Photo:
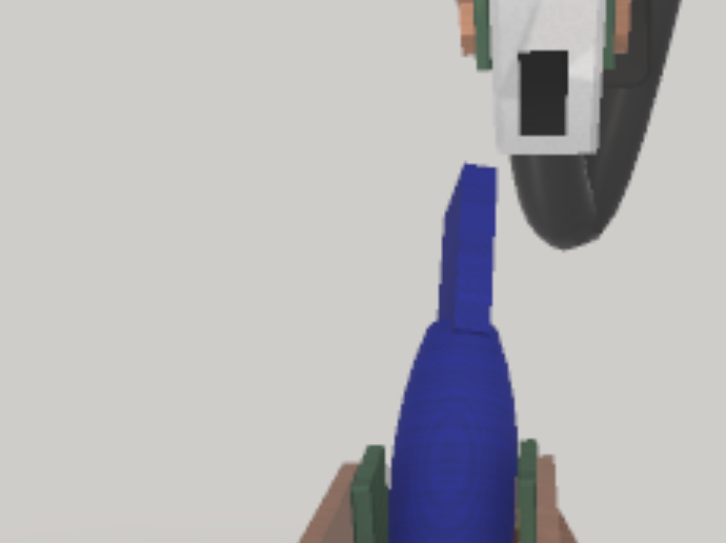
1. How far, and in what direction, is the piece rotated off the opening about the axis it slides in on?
14.0 degrees clockwise
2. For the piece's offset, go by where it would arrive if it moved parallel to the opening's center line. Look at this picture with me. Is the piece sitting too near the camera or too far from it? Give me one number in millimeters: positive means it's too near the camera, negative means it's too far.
-5.4 mm
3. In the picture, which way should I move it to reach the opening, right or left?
right
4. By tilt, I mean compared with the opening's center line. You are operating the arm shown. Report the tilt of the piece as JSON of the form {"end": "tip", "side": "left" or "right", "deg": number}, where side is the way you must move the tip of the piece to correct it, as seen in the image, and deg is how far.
{"end": "tip", "side": "left", "deg": 3.1}
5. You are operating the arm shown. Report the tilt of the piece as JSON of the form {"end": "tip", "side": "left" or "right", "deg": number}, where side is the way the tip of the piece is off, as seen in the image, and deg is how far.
{"end": "tip", "side": "right", "deg": 3.1}
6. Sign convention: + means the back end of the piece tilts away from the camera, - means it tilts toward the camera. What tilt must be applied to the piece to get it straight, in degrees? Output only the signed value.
-8.5
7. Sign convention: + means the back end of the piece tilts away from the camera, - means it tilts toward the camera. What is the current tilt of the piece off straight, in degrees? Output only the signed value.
+8.5
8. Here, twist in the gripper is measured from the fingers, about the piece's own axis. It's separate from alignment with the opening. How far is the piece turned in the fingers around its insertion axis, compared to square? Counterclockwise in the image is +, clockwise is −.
-15.2°
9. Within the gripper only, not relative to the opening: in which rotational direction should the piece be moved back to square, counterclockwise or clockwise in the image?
Counterclockwise
